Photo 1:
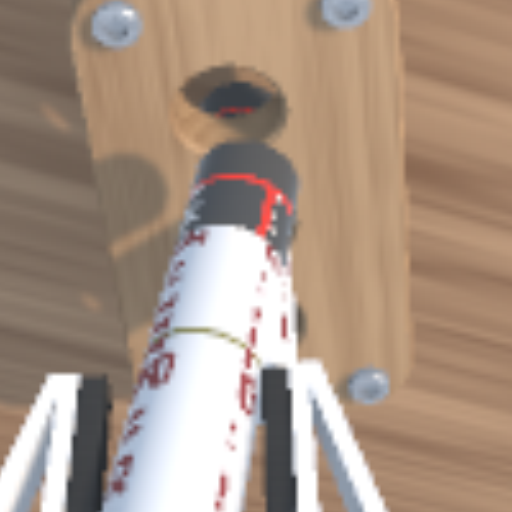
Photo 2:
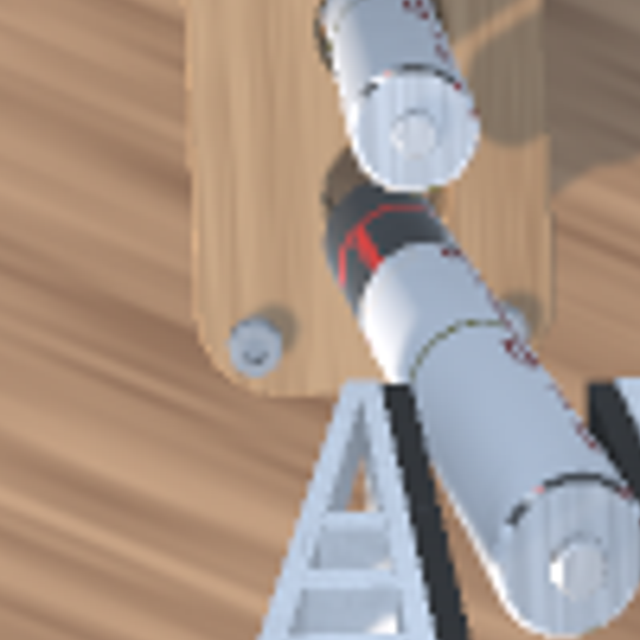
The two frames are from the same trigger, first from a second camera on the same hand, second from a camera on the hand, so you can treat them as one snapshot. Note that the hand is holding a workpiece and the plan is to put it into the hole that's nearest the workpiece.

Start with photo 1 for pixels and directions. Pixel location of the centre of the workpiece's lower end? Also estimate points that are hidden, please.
(248, 177)

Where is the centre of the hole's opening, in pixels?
(228, 113)

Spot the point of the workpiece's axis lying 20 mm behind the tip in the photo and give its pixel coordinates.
(214, 327)

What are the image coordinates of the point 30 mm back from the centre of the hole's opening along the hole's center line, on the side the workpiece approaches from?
(230, 327)

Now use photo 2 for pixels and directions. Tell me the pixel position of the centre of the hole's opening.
(388, 198)

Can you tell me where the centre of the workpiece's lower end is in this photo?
(379, 235)

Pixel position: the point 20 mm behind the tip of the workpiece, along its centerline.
(452, 355)

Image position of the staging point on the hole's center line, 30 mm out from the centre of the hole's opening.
(434, 373)

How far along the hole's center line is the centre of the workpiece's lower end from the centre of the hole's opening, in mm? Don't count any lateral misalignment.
9.4 mm

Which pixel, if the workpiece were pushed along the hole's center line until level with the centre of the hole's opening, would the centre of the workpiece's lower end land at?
(368, 188)

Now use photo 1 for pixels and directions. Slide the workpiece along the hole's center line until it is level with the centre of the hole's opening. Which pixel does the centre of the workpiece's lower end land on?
(246, 119)

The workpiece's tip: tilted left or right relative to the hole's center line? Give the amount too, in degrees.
10 degrees right

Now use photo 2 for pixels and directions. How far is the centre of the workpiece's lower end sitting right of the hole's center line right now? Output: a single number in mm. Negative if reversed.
-1.6
